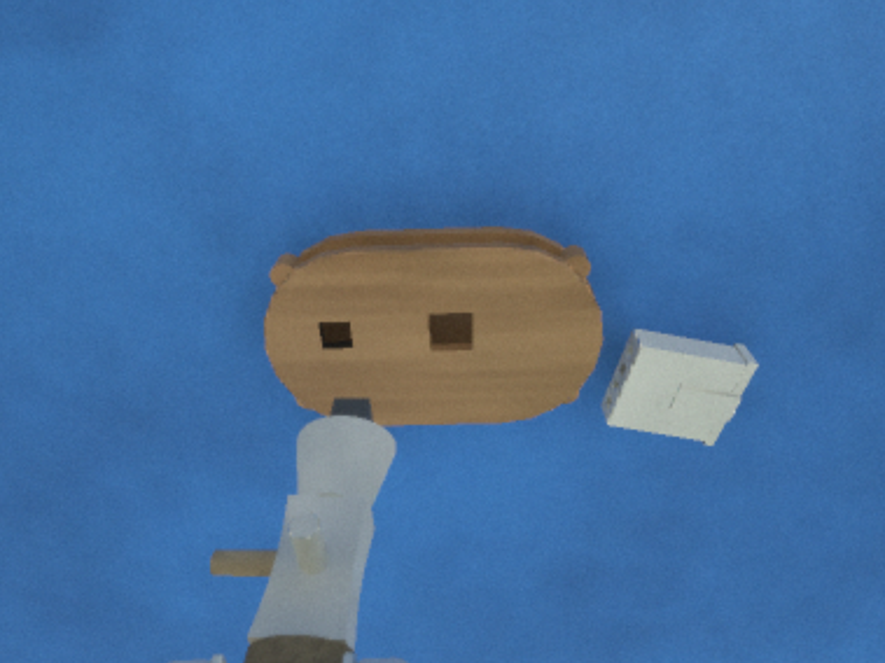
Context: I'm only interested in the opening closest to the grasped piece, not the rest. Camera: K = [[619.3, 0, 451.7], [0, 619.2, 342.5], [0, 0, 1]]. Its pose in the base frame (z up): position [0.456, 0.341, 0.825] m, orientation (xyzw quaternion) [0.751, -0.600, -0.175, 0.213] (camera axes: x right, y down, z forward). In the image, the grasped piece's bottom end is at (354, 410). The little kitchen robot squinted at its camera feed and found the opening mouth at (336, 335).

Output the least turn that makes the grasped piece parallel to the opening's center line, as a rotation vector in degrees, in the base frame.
[0, 7, 0]
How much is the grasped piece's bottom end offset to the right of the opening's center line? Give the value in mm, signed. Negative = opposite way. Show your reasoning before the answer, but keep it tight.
Tip at (354, 410), opening at (336, 335)
Gap along the axis ≈ 22.8 mm
Pushed straight in, it lands at (371, 332)
Its miss has a component of 33.9 px to the right
Scale that way ≈ 5.51 px/mm
Offset = 33.9 / 5.51 = 6.2 mm
=> 6.2
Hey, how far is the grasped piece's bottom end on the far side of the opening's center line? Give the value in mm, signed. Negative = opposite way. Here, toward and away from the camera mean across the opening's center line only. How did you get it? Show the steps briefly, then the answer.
Tip at (354, 410), opening at (336, 335)
Gap along the axis ≈ 22.8 mm
Pushed straight in, it lands at (371, 332)
Its miss has a component of 12.0 px nearer to the camera
Scale that way ≈ 4.59 px/mm
Offset = 12.0 / 4.59 = 2.6 mm
=> -2.6
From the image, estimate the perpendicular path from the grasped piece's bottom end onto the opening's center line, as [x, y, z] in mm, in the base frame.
[-2.1, 6.4, 0.0]
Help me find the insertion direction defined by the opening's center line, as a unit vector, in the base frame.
[0.00, 0.00, -1.00]
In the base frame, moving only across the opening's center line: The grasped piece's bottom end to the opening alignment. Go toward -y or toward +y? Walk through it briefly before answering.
Move to the right ≈ -6.2 mm, along [-0.09, -1.00, 0.00]
Move further from the camera ≈ 2.6 mm, along [-1.00, 0.09, 0.00]
y: -6.2 × -1.0 + 2.6 × 0.09 = 6.4 mm
=> +y
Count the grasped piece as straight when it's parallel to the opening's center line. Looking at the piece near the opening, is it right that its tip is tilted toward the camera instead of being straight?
Yes
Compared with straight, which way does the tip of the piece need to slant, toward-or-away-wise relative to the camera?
Away from the camera
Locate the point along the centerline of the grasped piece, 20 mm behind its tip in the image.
(330, 521)
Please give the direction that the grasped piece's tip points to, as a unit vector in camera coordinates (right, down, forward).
[0.03, -0.62, 0.78]
